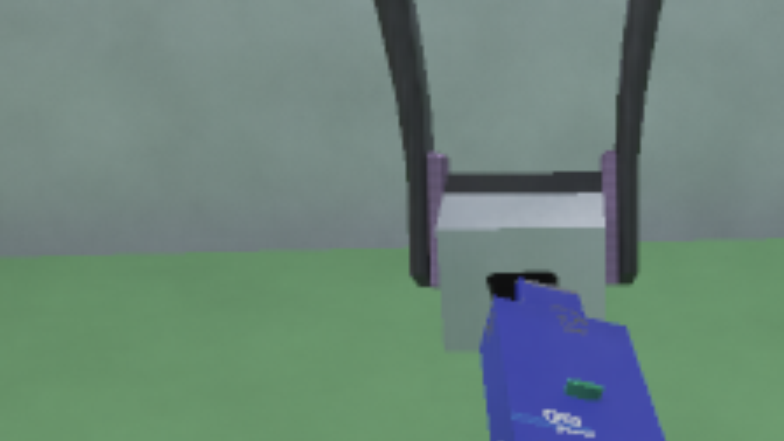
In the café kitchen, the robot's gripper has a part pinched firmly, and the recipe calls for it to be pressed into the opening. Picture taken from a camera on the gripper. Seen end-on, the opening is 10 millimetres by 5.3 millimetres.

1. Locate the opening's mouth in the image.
(523, 290)
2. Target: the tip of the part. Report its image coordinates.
(544, 297)
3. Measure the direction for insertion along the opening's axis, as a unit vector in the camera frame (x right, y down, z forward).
[-0.03, -0.49, 0.87]
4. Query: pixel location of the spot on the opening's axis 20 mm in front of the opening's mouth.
(519, 350)
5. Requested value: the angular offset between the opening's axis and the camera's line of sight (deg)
24
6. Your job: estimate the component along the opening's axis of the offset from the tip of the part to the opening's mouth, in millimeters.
17
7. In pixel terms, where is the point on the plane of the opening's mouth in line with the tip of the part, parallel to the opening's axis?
(545, 250)
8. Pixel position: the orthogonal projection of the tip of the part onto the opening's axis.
(520, 340)
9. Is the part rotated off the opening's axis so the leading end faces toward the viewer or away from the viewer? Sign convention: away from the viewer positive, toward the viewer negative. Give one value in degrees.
2
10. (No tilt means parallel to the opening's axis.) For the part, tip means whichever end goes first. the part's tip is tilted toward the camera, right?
no
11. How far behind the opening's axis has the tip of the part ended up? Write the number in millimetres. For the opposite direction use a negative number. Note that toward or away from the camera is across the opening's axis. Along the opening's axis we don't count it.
-7
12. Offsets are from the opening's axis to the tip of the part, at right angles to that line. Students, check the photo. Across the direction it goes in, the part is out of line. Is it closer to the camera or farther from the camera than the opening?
Closer
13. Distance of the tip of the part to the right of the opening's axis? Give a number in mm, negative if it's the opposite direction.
3
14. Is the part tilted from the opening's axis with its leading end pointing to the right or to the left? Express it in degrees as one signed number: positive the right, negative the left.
-5
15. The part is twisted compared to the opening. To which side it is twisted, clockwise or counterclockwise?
Clockwise
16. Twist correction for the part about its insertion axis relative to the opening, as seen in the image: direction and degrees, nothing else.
counterclockwise 17°
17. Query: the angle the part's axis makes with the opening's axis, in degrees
6
